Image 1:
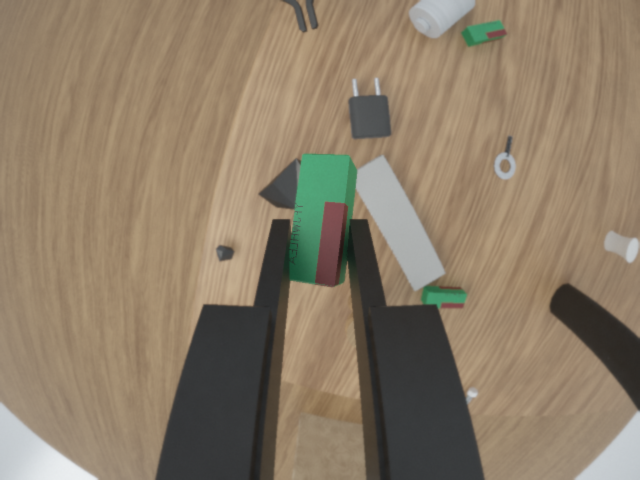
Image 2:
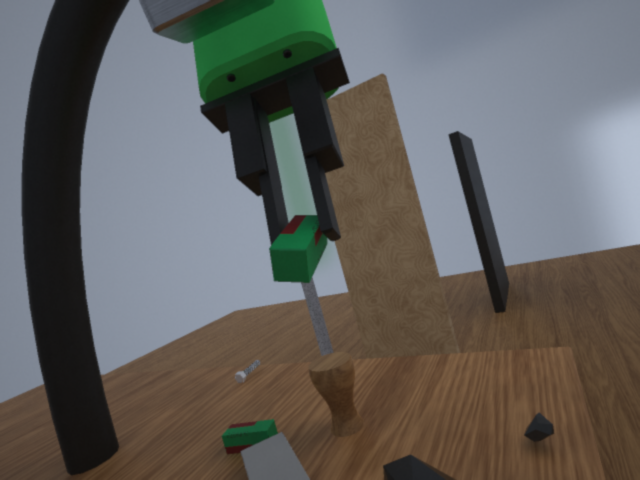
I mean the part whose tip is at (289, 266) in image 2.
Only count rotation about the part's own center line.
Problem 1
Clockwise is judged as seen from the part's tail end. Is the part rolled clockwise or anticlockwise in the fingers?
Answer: Anticlockwise
